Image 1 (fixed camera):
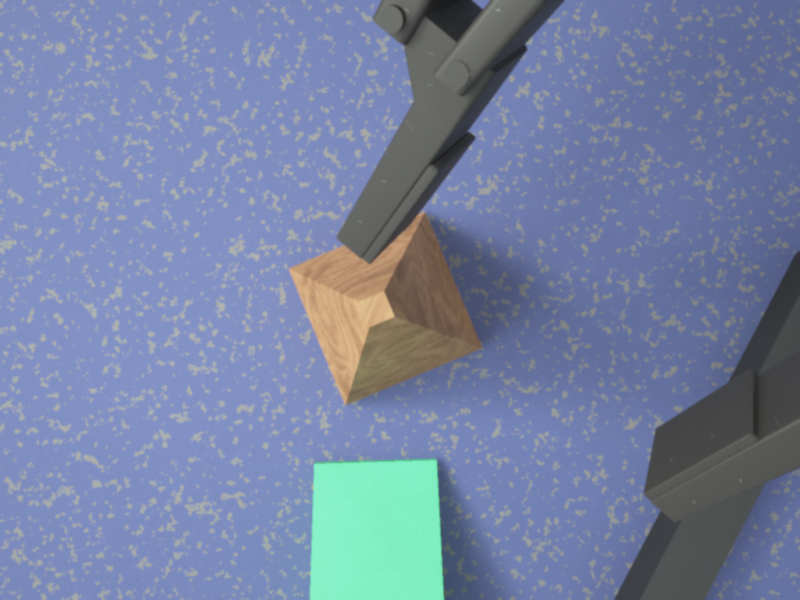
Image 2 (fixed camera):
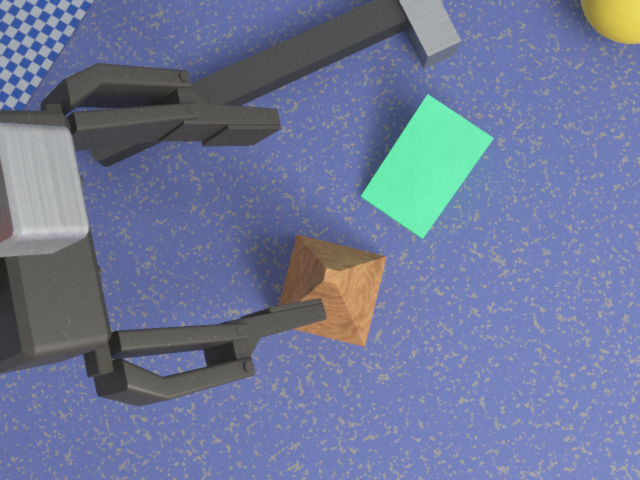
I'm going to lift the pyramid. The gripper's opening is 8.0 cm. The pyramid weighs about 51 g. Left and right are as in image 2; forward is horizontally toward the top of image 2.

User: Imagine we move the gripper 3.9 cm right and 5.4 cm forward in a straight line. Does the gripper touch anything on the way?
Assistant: Yes
